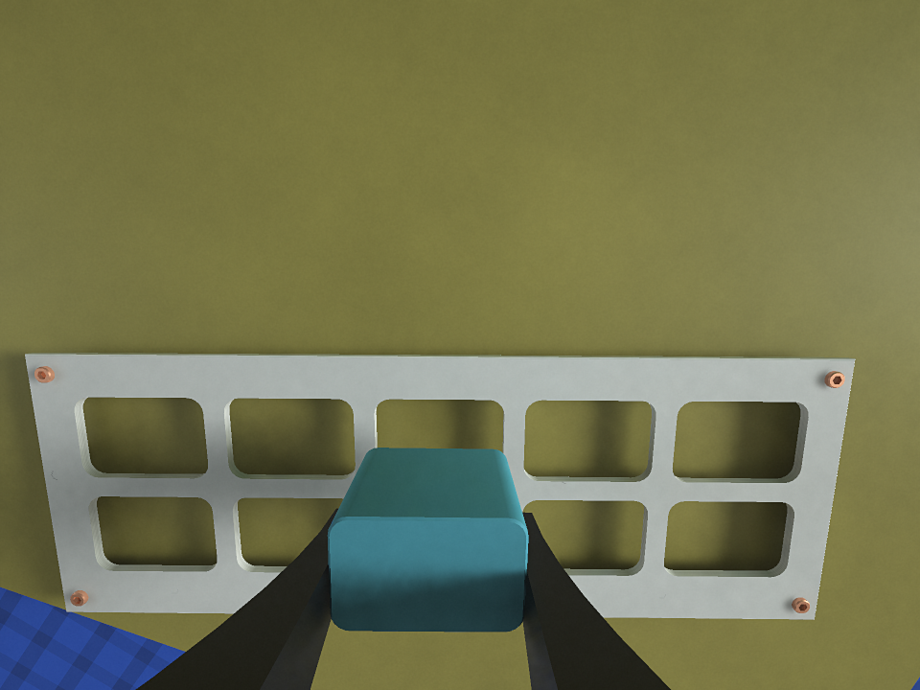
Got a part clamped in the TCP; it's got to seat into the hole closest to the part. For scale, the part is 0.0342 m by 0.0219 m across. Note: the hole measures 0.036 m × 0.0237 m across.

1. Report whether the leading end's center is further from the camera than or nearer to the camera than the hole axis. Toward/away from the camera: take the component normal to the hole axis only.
further
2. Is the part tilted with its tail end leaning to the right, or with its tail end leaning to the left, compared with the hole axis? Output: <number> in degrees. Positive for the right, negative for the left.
1
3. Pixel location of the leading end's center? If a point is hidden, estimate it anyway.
(435, 490)
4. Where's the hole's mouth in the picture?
(439, 440)
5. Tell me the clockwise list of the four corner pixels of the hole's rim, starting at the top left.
(373, 399), (504, 400), (502, 480), (376, 479)
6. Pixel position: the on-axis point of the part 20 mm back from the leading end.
(431, 540)
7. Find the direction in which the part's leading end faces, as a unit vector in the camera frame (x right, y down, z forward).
[-0.01, -0.16, 0.99]
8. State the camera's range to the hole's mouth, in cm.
12.3 cm
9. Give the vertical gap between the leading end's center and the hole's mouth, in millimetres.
17.2
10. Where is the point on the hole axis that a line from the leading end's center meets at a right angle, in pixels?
(435, 467)
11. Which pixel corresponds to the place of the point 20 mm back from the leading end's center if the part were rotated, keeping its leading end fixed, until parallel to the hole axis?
(429, 540)
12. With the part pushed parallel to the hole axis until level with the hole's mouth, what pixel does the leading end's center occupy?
(439, 460)
